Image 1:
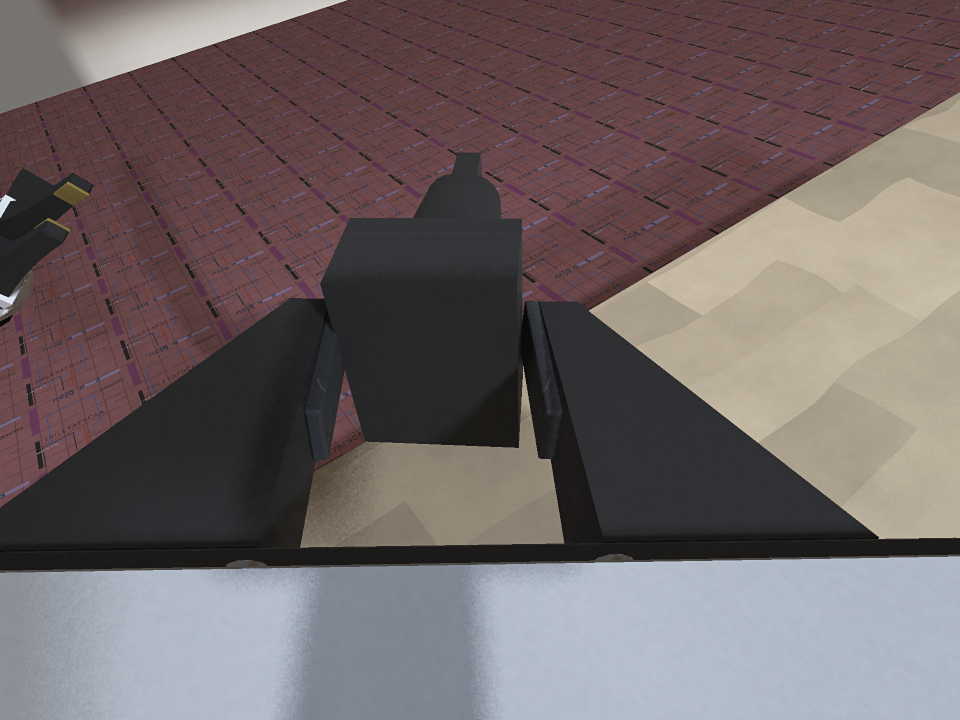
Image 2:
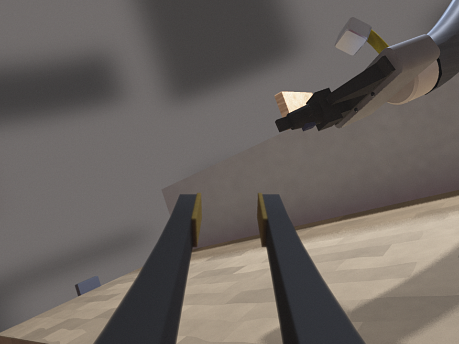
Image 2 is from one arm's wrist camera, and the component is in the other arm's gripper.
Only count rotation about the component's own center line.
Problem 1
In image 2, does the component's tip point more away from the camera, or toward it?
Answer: toward

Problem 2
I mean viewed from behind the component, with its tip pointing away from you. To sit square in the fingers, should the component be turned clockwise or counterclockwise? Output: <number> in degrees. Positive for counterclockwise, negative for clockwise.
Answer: -6

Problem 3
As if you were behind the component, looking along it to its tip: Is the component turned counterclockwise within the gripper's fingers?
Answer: yes

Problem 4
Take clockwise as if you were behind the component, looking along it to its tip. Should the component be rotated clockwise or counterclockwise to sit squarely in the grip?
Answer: clockwise
